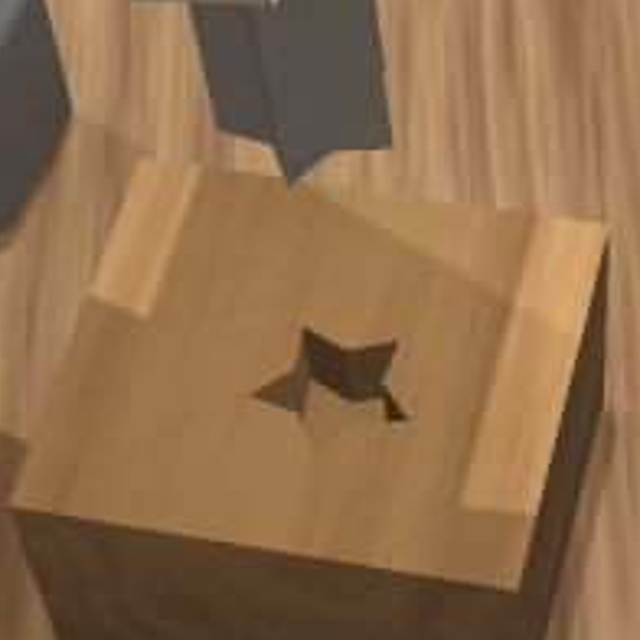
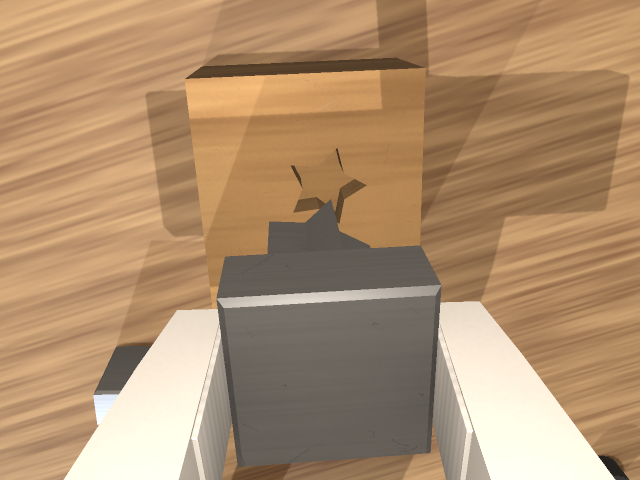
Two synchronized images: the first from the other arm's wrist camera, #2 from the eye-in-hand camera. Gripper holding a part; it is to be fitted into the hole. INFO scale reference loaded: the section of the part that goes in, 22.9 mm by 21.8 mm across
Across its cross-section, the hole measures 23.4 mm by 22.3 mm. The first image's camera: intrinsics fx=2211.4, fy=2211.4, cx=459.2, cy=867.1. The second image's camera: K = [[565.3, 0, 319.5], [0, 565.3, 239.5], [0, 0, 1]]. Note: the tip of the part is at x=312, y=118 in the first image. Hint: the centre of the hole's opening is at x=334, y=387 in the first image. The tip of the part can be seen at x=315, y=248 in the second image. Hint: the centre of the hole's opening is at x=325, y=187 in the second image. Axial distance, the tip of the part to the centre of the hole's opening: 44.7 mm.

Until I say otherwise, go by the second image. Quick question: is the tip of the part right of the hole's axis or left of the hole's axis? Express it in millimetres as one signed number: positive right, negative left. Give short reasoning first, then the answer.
Tip at x=315, y=248, hole at x=325, y=187
Gap along the axis ≈ 44.7 mm
Pushed straight in, it lands at x=304, y=190
Its miss has a component of 20.6 px left
Scale that way ≈ 3.4 px/mm
Offset = 20.6 / 3.4 = 6.1 mm
Answer: -6.1

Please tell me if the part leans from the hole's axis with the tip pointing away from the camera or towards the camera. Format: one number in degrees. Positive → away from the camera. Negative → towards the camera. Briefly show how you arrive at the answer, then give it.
If it were straight, the part would be seen about 23° from end-on
It's seen about 26° from end-on
Its rear end leans 26 - 23 = 3° away from the camera, so its tip points towards the camera
Answer: -3
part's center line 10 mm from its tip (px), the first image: x=300, y=54
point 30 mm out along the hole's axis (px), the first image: x=314, y=238
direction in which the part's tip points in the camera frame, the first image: [0.08, 0.47, 0.88]
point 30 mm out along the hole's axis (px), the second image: x=336, y=222
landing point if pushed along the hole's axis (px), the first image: x=342, y=353
